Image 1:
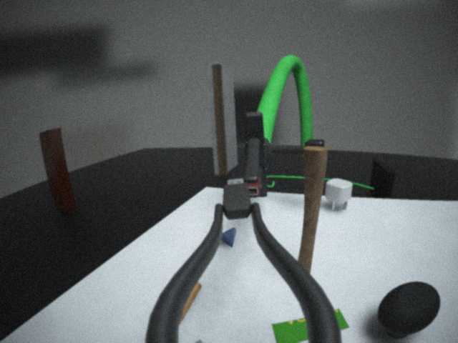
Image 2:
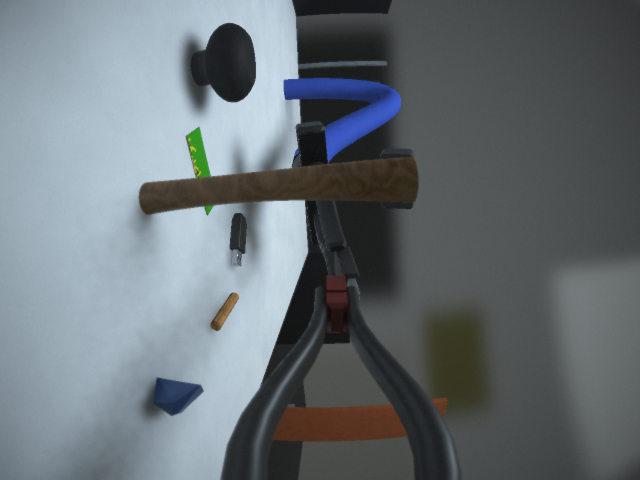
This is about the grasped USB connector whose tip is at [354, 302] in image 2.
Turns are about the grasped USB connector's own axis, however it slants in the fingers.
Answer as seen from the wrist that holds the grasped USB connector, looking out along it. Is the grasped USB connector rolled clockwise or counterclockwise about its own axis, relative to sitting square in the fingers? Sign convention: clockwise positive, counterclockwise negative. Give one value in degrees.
-5.2

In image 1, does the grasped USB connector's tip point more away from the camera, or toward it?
Away
